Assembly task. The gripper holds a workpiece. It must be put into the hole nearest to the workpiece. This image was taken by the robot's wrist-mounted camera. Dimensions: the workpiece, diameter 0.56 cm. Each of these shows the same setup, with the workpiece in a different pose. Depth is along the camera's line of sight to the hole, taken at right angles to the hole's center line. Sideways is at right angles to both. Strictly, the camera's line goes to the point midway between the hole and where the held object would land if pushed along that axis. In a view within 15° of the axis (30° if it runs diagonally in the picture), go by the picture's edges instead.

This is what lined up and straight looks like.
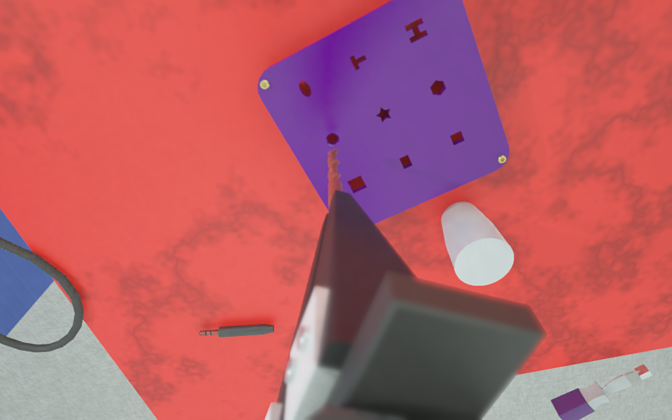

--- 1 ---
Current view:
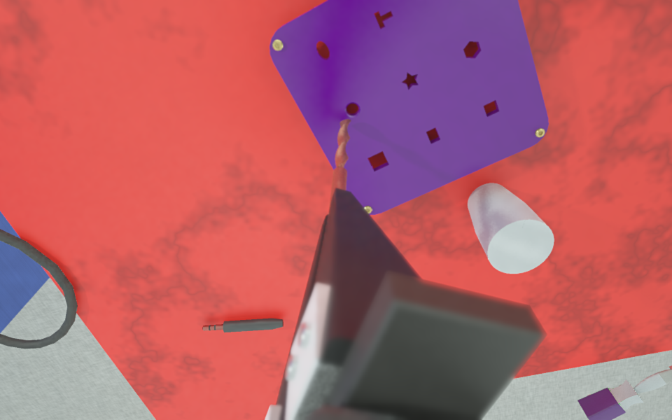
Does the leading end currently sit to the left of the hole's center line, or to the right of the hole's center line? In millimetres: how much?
4 mm left

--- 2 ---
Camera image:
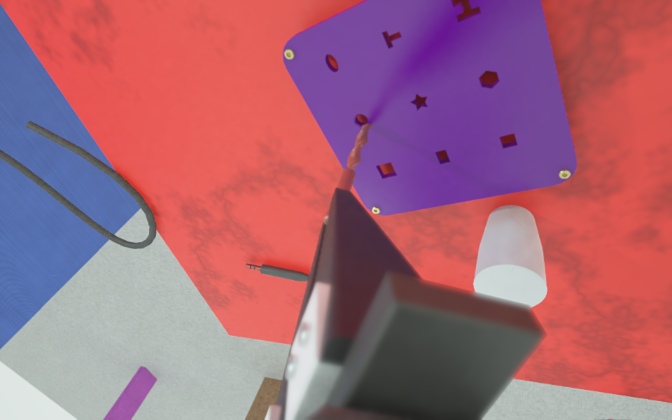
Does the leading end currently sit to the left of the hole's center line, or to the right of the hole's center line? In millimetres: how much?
4 mm right

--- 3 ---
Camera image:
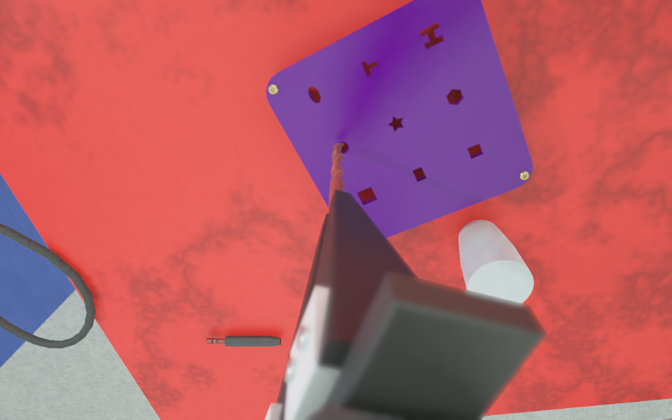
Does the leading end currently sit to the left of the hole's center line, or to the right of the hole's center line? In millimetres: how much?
2 mm left

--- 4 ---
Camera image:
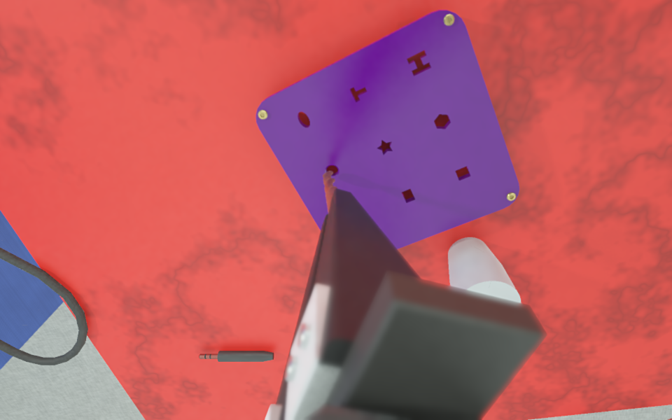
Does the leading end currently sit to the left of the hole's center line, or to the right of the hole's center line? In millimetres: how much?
2 mm left

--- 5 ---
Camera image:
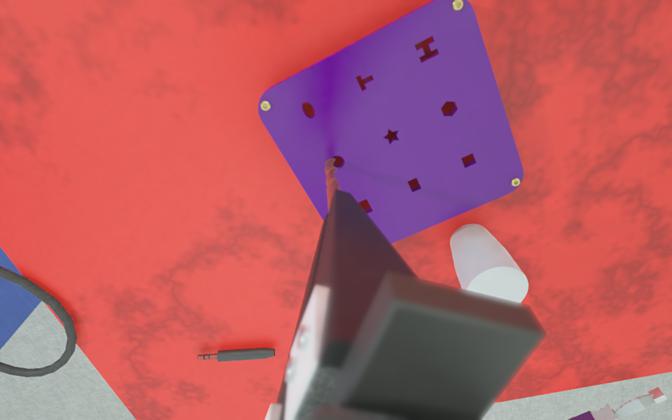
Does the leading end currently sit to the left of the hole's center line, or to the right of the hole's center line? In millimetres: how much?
3 mm left

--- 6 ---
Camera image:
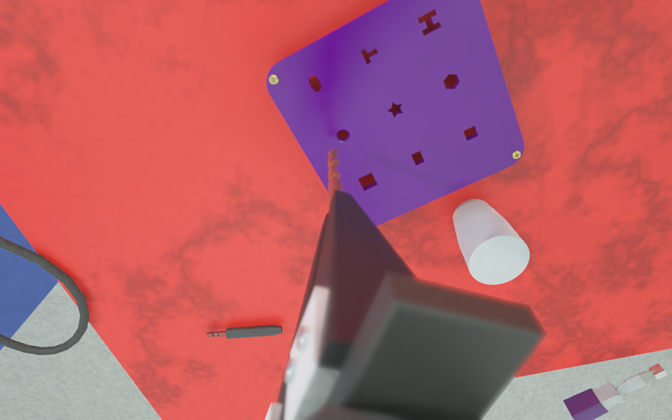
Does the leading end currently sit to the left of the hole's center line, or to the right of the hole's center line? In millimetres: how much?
5 mm left

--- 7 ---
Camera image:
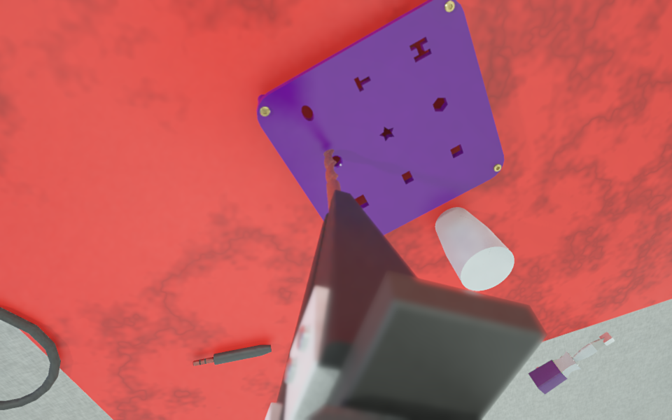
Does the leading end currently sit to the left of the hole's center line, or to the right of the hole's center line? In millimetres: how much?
1 mm left
